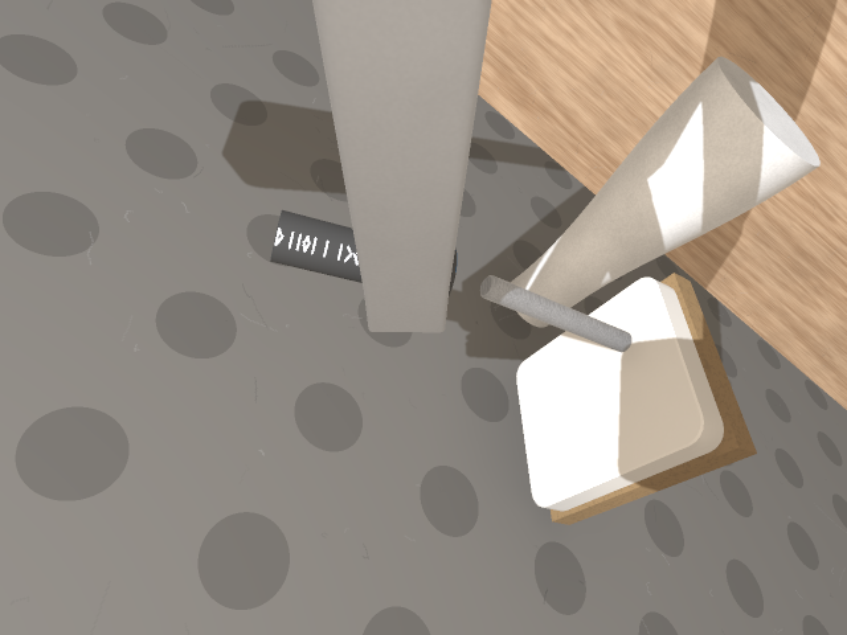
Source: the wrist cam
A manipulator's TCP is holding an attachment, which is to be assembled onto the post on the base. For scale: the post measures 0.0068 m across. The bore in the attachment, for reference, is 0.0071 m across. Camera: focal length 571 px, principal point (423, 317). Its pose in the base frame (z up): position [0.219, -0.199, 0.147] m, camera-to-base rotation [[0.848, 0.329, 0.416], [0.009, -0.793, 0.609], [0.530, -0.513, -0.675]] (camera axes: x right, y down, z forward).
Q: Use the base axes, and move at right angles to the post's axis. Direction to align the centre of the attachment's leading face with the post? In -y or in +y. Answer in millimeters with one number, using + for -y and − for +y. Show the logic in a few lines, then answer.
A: Move down in the image ≈ -2.1 mm, along [0.02, -0.68, -0.73]
Move away from the camera ≈ -1.2 mm, along [-0.02, 0.73, -0.68]
y: -2.1 × -0.68 + -1.2 × 0.73 = 0.6 mm
=> -0.6
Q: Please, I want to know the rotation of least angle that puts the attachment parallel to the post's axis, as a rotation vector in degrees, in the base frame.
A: [0, 11, 1]
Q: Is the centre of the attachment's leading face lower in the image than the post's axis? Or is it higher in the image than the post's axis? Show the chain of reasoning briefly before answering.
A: Leading end at (444, 277), post at (485, 285)
Gap along the axis ≈ 12.4 mm
Pushed straight on, it lands at (481, 292)
Its miss has a component of 7.6 px down in the image
Scale that way ≈ 3.61 px/mm
Offset = 7.6 / 3.61 = 2.1 mm
=> lower
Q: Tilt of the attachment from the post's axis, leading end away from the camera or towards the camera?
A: towards
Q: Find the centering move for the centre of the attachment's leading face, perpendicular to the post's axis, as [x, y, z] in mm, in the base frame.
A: [0.0, 0.6, 2.3]
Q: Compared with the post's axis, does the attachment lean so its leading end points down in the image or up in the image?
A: up
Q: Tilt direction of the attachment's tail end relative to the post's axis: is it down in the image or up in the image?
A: down
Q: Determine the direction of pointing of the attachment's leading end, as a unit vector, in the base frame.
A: [0.98, 0.02, 0.19]
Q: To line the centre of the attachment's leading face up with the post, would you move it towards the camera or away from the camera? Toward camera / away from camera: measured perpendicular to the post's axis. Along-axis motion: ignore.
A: towards
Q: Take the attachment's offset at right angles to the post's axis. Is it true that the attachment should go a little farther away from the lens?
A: No
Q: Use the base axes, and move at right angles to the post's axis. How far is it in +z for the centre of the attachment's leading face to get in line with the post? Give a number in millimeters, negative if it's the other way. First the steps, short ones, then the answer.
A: Move down in the image ≈ -2.1 mm, along [0.02, -0.68, -0.73]
Move away from the camera ≈ -1.2 mm, along [-0.02, 0.73, -0.68]
z: -2.1 × -0.73 + -1.2 × -0.68 = 2.3 mm
=> +2.3
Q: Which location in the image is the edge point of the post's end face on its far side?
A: (481, 284)
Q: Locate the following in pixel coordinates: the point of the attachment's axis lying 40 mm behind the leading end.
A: (295, 240)
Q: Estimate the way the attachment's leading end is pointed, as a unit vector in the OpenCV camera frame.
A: [0.93, 0.21, 0.29]
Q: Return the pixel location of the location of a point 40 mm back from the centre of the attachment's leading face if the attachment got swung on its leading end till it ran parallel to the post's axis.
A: (304, 221)
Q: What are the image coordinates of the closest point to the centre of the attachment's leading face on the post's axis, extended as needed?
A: (448, 270)
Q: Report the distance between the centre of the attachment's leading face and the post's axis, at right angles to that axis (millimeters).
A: 2.4 mm
